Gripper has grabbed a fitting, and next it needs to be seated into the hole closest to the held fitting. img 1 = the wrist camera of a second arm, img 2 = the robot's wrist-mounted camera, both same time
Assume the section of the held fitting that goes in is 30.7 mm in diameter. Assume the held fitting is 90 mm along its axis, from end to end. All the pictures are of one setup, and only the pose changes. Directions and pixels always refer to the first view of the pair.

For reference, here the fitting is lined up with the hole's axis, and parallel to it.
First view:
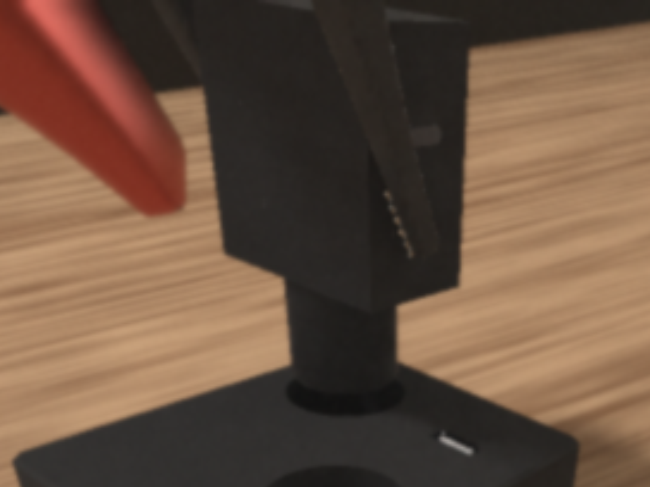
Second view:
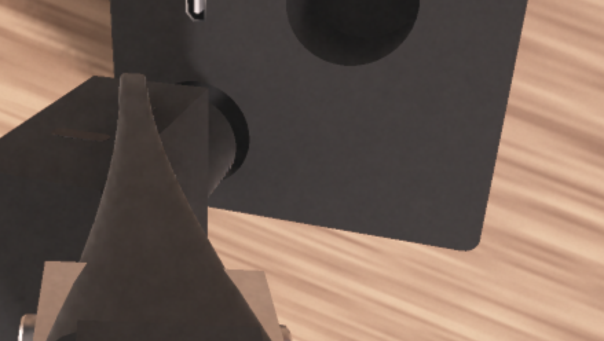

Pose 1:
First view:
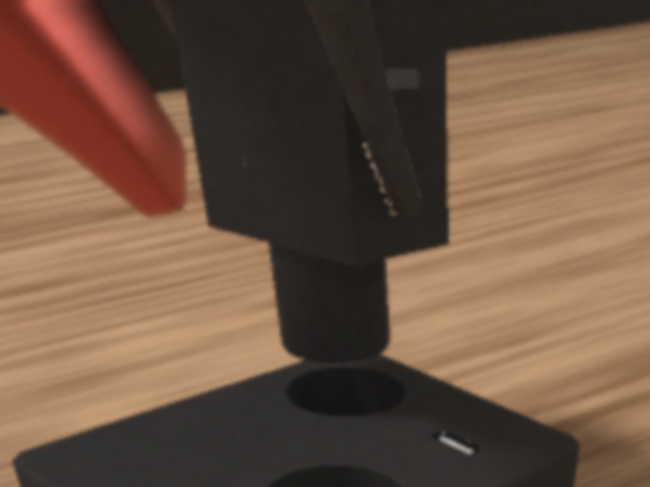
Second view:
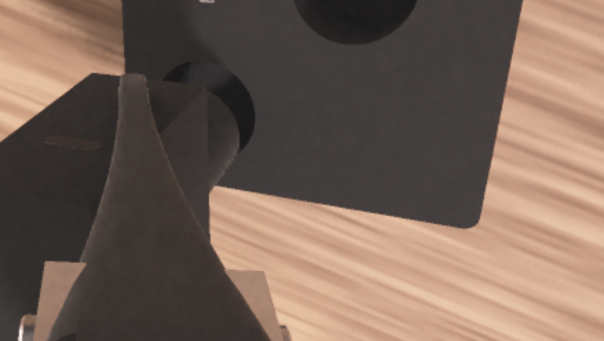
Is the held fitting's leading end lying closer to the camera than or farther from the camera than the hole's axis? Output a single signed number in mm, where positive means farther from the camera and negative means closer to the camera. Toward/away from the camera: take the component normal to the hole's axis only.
-1.5
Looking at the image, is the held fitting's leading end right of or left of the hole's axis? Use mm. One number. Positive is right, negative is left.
-2.0
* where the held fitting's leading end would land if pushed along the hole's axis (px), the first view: (339, 392)
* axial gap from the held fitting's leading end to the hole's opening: 14.7 mm
